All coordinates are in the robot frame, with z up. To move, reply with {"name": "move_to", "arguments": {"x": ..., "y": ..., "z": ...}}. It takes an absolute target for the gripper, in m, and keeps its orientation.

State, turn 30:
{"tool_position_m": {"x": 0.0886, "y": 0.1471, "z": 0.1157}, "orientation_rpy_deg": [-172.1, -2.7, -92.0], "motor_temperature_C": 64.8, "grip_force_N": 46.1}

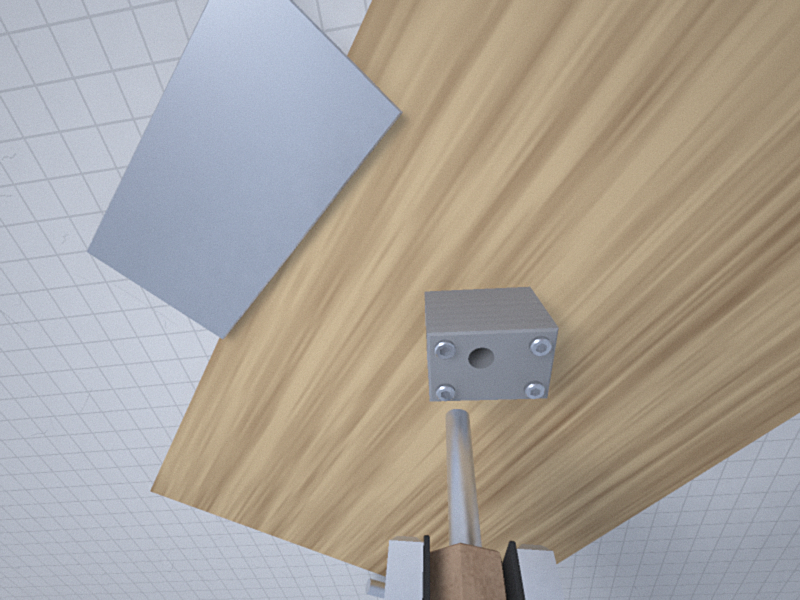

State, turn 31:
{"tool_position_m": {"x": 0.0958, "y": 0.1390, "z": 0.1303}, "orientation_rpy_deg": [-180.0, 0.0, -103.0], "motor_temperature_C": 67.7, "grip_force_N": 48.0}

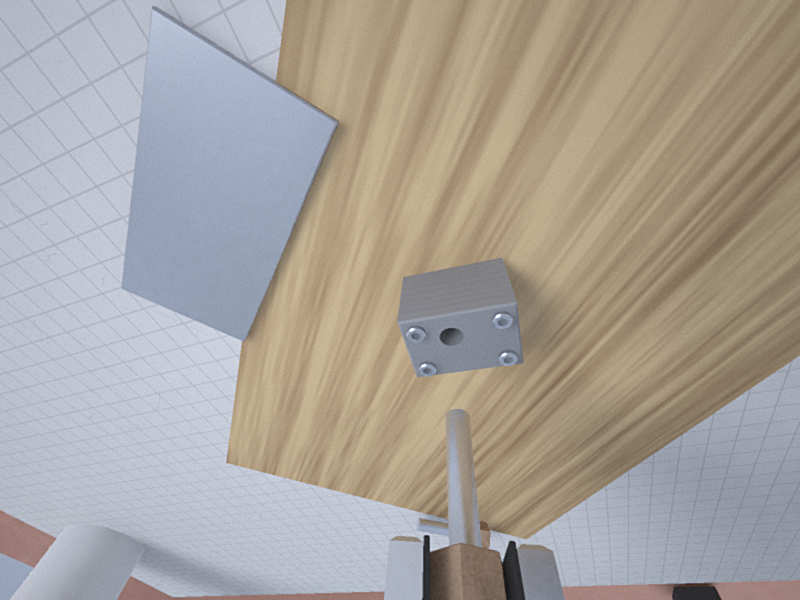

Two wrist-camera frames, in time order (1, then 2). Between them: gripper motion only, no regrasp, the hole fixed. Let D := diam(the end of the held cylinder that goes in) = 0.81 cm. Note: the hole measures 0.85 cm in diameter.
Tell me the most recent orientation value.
[-180.0, 0.0, -103.0]
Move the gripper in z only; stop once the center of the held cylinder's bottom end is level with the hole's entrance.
{"name": "move_to", "arguments": {"x": 0.0958, "y": 0.1390, "z": 0.1110}}
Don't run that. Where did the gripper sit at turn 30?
{"x": 0.0886, "y": 0.1471, "z": 0.1157}
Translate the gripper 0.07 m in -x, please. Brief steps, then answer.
Now at {"x": 0.0958, "y": 0.1390, "z": 0.1303}
Move by {"x": -0.0700, "y": 0.0000, "z": 0.0000}
x: 0.0958 - 0.0700 = 0.0258
y: 0.1390 + 0.0000 = 0.1390
z: 0.1303 + 0.0000 = 0.1303
Answer: {"name": "move_to", "arguments": {"x": 0.0258, "y": 0.1390, "z": 0.1303}}
